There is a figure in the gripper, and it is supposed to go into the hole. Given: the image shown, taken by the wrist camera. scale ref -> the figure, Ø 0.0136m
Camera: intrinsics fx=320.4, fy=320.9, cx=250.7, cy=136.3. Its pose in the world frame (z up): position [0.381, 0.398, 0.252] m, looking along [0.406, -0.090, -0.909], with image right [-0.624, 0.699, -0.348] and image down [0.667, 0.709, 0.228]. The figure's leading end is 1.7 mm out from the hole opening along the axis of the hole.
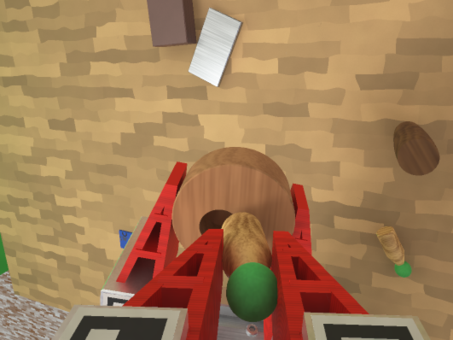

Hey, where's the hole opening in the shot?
x=219, y=227
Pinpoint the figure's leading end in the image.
x=241, y=231
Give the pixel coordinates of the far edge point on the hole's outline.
x=217, y=244
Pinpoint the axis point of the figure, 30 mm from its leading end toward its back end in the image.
x=251, y=281
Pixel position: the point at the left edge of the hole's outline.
x=199, y=225
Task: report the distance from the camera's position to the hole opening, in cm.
11.3 cm
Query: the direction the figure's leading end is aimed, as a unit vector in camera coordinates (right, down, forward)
[-0.11, -0.11, 0.99]
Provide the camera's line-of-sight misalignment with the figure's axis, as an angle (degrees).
23 deg
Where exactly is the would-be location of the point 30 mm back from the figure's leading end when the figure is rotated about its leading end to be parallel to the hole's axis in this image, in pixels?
x=236, y=305
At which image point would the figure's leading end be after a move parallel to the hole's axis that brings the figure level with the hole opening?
x=241, y=228
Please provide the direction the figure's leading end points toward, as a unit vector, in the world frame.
[0.39, -0.24, -0.89]
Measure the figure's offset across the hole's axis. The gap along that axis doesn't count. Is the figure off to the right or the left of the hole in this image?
The right
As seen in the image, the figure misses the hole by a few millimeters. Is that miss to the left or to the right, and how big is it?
To the right, 7.4 mm
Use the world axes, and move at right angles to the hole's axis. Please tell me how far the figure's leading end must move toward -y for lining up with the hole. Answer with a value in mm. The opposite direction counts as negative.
5.4
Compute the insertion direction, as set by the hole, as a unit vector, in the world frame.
[0.16, -0.31, -0.94]
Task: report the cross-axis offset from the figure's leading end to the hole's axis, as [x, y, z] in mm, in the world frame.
[4.4, -5.4, 2.5]
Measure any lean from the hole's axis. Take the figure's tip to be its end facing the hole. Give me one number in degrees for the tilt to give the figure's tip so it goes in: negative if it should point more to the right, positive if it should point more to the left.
-5°
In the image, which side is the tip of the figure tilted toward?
Left
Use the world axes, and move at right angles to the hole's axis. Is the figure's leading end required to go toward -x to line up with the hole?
No
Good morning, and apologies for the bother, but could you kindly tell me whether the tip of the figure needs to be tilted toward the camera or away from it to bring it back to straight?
Toward
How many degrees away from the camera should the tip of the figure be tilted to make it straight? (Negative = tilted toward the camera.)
-13°
